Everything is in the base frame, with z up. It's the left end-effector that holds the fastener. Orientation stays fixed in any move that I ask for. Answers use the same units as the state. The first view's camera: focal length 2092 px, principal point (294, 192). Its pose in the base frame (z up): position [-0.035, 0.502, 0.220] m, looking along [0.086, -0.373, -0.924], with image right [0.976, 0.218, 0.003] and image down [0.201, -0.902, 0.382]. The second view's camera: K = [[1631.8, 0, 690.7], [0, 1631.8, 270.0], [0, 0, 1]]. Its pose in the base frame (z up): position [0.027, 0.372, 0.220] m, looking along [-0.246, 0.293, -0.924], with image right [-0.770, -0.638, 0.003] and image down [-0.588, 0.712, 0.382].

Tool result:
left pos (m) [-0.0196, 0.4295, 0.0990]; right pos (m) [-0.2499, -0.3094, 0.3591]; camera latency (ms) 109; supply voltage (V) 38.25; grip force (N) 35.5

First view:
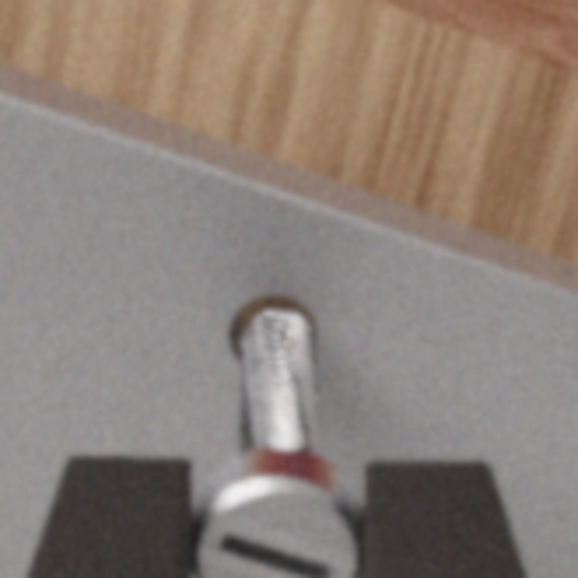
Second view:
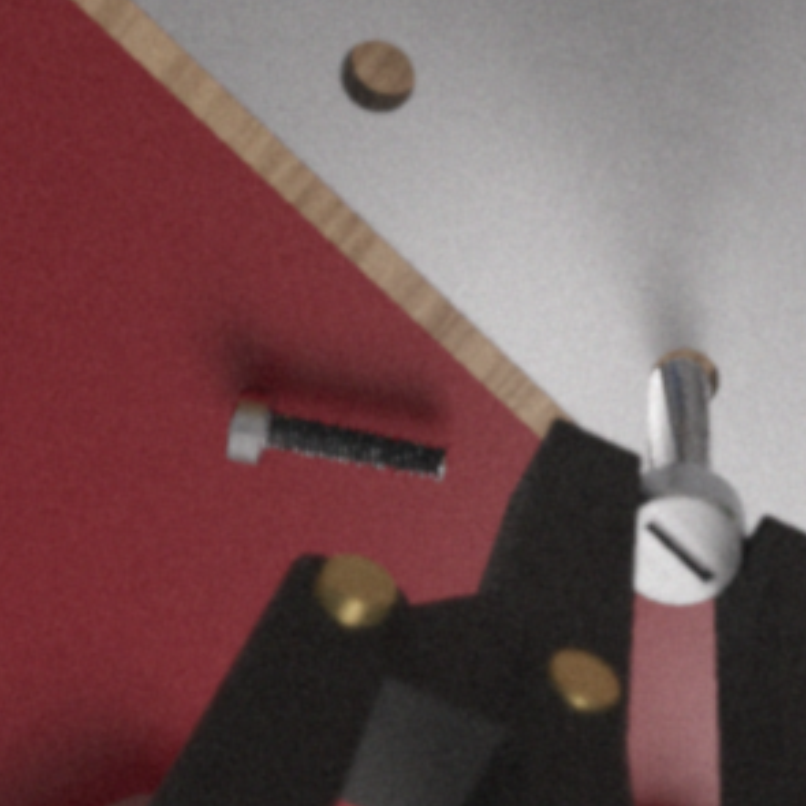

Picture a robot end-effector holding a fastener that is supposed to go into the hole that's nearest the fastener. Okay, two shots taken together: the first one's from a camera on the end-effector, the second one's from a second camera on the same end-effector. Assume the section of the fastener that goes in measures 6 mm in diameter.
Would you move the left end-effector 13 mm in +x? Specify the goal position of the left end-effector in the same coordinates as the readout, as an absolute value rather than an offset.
[-0.0066, 0.4295, 0.0990]
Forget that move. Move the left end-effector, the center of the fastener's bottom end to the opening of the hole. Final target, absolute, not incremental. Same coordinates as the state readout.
[-0.0201, 0.4294, 0.0979]
